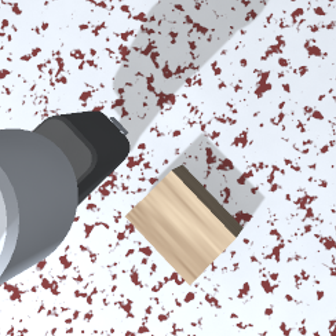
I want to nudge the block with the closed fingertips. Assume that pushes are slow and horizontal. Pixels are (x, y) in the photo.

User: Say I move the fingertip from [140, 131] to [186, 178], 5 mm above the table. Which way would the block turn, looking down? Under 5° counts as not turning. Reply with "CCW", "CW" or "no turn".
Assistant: CW
